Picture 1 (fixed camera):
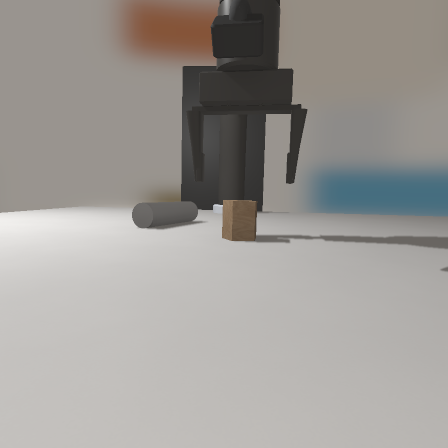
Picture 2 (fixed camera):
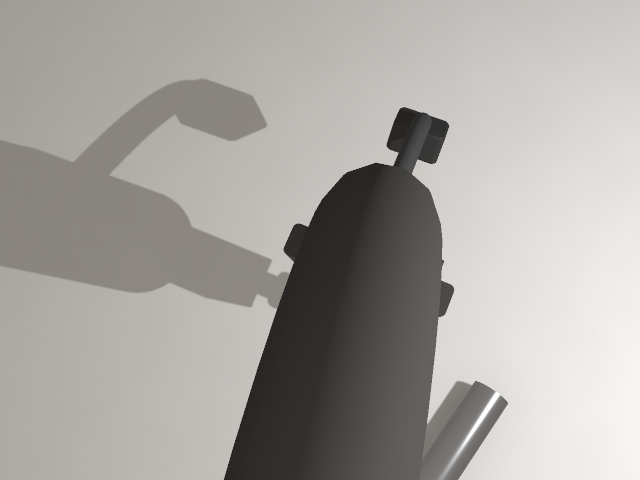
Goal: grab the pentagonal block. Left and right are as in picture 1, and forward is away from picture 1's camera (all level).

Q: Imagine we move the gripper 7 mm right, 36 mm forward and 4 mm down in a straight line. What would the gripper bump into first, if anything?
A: Nothing
